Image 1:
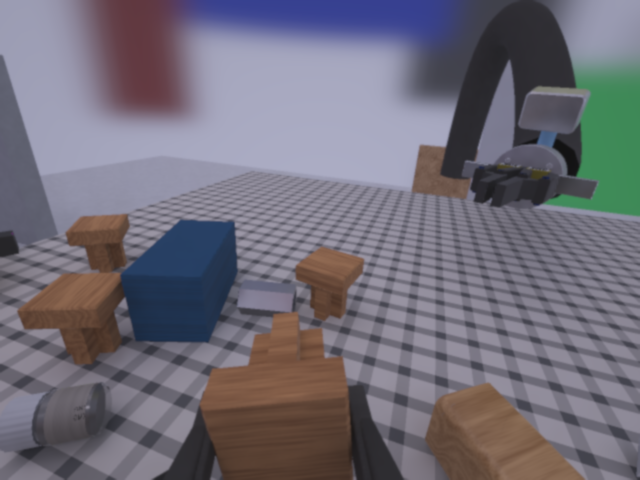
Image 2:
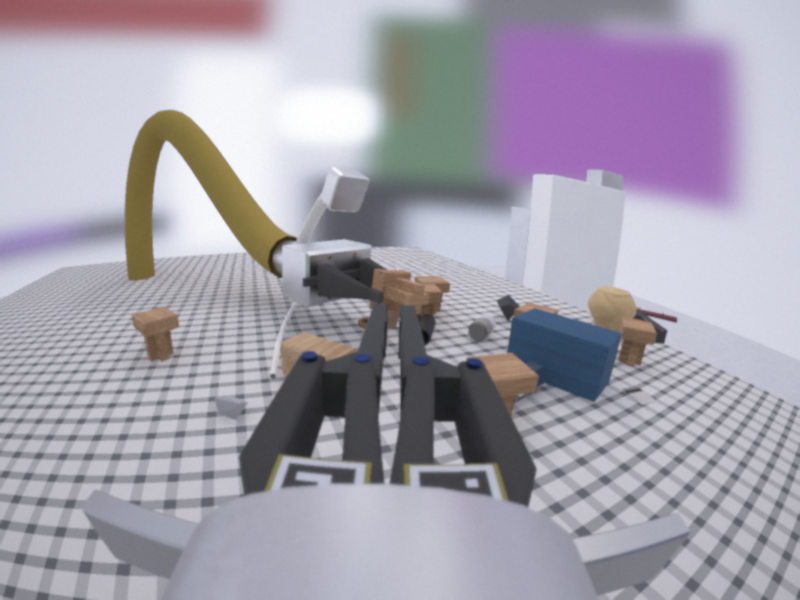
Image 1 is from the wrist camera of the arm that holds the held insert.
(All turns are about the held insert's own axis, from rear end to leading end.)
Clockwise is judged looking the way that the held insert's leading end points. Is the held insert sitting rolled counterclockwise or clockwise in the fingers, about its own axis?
counterclockwise
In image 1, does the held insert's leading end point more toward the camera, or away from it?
away
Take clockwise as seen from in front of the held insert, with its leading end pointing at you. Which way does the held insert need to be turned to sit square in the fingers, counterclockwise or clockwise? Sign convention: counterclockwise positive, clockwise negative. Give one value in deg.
7.6
